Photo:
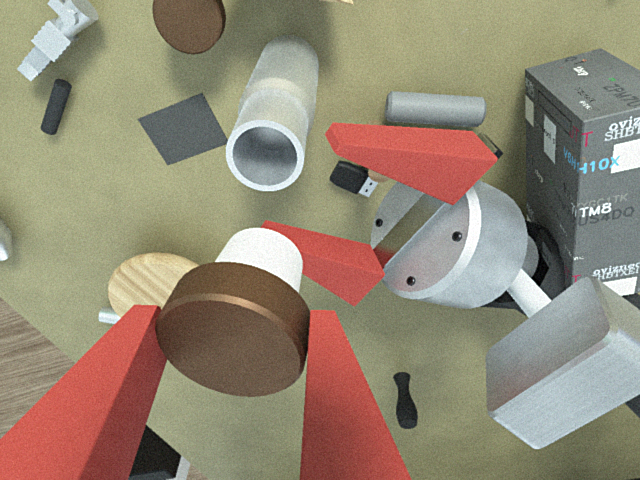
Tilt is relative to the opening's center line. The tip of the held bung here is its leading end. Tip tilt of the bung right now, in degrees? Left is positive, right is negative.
-6.6°
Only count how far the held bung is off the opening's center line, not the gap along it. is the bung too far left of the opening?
no
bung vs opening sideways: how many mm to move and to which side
7.3 mm, left
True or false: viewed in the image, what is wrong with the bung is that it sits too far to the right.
True
